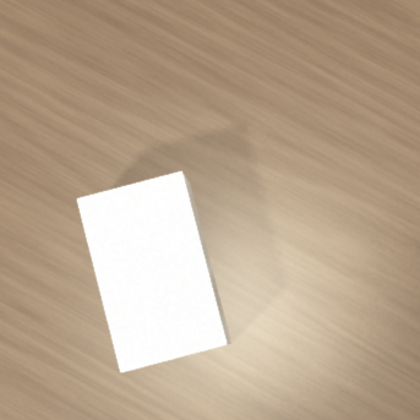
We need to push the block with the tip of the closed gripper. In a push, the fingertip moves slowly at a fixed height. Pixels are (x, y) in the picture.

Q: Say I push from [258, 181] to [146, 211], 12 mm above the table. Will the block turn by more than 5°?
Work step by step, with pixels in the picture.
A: In the picture, it goes mostly left.
The center of mass is at [156, 273].
The push's line passes above the center of mass.
Pushing left, above the center of mass, turns it counterclockwise.
Answer: Yes
